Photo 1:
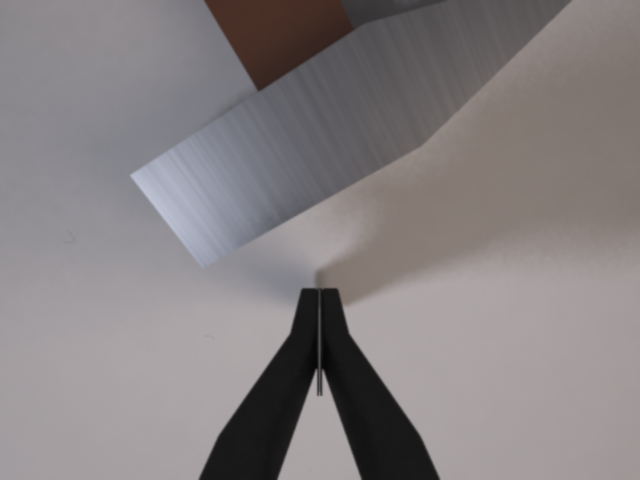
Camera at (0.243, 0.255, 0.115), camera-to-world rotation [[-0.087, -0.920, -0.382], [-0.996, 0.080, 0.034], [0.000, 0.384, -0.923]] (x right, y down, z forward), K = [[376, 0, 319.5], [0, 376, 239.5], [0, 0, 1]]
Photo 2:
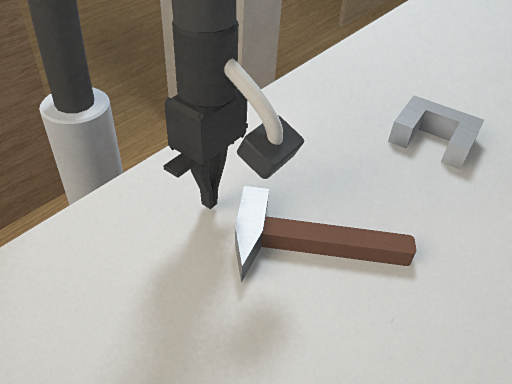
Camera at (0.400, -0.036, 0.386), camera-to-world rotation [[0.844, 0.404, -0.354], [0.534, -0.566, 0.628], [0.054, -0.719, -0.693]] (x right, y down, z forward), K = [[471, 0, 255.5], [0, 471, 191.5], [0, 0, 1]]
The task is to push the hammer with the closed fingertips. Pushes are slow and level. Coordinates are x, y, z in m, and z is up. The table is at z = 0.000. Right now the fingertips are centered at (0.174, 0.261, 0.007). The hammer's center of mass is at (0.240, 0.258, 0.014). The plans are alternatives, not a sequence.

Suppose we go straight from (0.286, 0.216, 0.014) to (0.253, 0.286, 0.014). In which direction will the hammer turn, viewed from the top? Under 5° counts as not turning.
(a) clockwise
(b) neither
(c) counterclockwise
c

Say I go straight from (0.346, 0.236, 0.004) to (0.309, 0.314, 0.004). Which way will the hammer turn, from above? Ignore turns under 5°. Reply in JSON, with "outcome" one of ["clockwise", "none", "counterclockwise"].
{"outcome": "counterclockwise"}

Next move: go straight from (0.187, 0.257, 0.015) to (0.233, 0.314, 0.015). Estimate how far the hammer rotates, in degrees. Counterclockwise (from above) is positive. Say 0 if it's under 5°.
-37

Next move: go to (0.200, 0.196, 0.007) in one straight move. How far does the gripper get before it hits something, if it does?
All the way

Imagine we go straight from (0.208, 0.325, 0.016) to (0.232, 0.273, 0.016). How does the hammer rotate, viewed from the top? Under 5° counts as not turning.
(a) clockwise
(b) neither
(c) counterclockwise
b

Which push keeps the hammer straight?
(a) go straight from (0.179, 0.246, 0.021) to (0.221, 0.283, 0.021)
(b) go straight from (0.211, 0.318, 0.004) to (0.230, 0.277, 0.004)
(b)

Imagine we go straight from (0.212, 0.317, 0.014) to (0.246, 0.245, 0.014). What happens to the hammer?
It slides along with almost no turn.

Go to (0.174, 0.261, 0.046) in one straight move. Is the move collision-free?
Yes.

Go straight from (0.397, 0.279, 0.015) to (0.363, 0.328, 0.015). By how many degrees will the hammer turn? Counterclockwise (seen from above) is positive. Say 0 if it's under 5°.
14

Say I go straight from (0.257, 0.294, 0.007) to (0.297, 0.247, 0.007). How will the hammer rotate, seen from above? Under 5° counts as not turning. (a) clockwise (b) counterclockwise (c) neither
a
